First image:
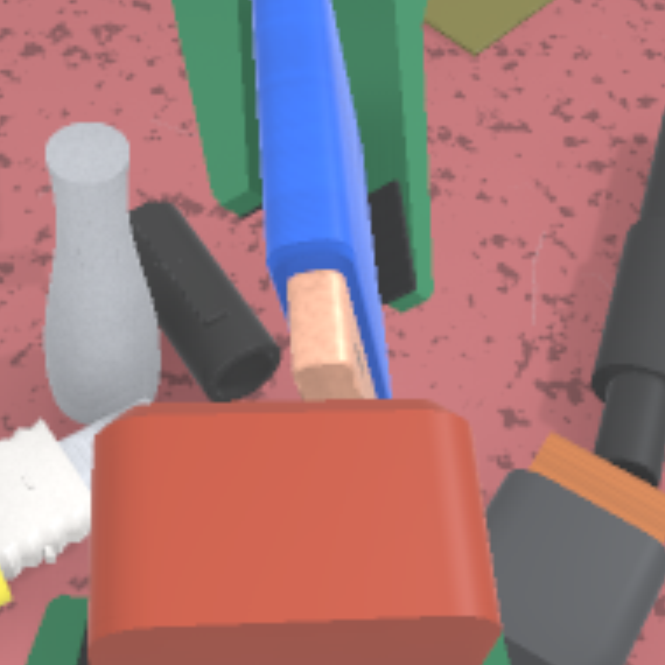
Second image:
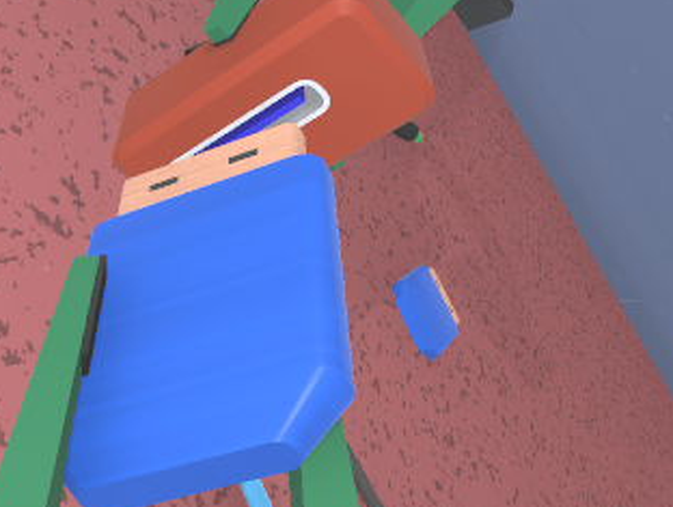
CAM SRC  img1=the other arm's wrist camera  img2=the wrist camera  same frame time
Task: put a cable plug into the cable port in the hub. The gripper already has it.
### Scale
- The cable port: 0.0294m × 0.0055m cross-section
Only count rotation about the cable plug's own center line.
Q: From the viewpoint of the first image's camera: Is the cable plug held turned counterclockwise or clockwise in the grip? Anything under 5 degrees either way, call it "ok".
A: Clockwise

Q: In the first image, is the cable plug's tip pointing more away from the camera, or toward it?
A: Toward
